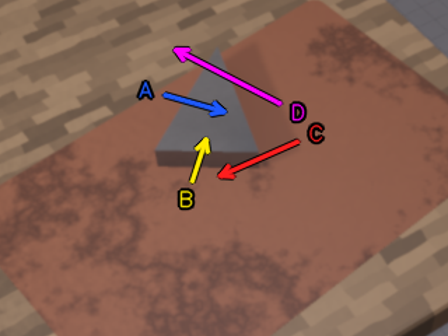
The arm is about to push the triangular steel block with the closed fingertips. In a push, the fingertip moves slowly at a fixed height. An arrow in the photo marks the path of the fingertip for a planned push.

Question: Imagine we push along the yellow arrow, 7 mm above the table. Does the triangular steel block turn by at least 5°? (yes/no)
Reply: no
